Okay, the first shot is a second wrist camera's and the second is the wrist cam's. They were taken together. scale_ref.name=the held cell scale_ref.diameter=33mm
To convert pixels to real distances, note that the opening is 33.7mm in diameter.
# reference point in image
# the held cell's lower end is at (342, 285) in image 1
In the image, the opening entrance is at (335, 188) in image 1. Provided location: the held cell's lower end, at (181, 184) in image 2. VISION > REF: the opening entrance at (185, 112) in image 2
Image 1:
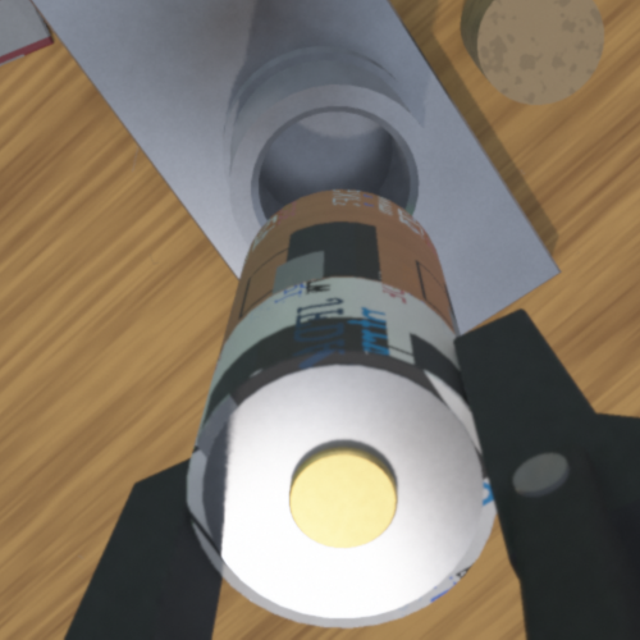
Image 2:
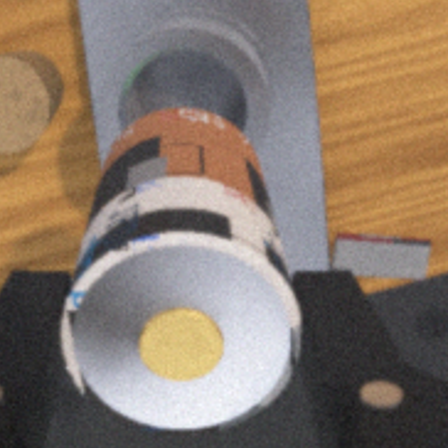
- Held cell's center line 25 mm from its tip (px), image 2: (181, 235)
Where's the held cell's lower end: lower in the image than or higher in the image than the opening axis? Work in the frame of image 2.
Lower
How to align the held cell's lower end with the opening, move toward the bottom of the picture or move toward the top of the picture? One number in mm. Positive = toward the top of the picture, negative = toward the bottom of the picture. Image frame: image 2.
2.6
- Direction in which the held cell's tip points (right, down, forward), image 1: [0.00, -0.23, 0.97]
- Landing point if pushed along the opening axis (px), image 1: (316, 185)
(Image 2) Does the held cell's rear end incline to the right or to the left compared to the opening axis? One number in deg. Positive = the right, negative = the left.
4.4
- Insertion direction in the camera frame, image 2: [0.08, -0.17, 0.98]
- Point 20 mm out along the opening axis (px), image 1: (344, 217)
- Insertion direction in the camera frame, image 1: [-0.10, -0.25, 0.96]
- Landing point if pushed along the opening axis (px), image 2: (197, 122)
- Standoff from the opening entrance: 57.4 mm
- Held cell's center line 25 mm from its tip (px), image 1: (342, 350)
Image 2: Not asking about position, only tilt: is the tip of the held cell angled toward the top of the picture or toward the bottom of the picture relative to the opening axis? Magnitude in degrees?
3.6 deg up
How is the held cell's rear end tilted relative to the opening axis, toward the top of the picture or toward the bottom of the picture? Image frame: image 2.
Down
